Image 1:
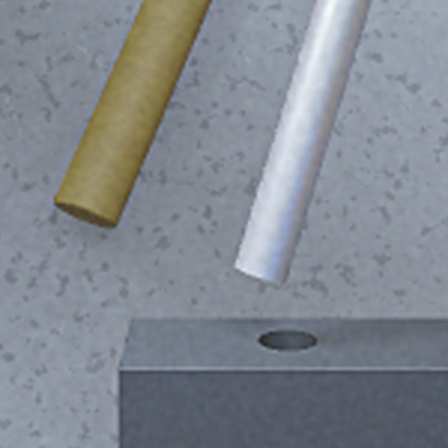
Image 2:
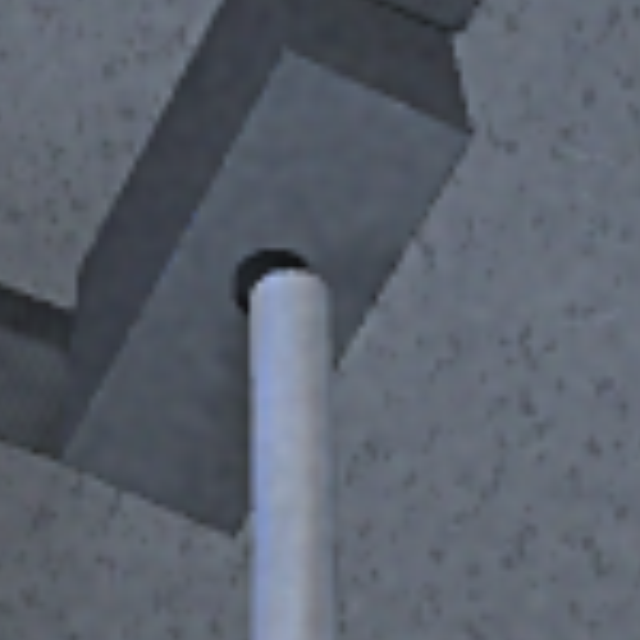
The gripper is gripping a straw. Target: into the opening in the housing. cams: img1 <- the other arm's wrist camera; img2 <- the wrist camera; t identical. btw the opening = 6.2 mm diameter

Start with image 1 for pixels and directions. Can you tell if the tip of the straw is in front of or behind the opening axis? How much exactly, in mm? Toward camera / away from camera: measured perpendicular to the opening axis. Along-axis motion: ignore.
In front, 0.4 mm
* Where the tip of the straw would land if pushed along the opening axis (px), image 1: (260, 341)
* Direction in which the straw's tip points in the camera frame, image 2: [0.03, -0.71, 0.70]
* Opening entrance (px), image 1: (287, 340)
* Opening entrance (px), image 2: (274, 286)
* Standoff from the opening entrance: 7.2 mm
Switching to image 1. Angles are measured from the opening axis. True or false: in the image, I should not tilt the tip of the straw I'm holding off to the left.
True
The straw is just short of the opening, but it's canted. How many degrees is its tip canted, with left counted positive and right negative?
+17°
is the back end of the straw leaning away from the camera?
yes
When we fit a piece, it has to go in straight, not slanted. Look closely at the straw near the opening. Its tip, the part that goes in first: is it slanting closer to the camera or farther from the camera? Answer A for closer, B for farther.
A
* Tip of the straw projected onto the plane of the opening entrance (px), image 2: (287, 253)
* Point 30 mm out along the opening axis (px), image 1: (289, 55)
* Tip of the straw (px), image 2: (290, 297)
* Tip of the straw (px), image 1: (260, 274)
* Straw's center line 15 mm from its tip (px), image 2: (293, 459)
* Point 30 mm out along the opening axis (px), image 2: (283, 498)
